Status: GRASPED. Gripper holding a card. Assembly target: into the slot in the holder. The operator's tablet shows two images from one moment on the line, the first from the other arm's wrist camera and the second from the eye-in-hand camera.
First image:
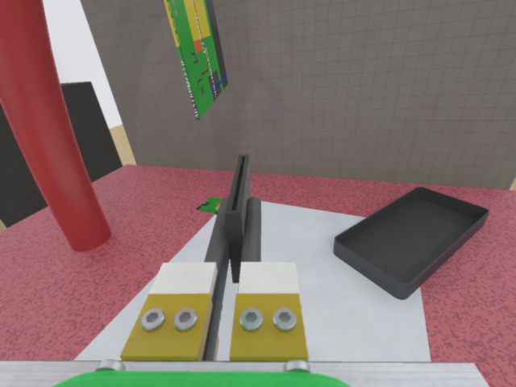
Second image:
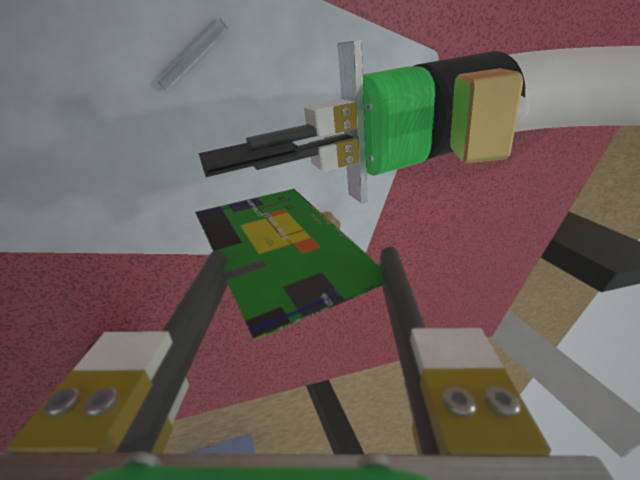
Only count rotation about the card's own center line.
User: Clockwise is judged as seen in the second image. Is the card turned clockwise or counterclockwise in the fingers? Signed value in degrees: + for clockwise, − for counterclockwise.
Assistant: 3

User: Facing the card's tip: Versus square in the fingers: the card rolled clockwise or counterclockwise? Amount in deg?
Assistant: Counterclockwise, 3°

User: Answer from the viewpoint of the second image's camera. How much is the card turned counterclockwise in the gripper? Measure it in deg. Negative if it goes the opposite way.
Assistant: -3

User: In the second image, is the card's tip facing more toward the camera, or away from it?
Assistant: Away

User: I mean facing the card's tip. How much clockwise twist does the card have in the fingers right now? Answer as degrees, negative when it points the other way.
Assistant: -3
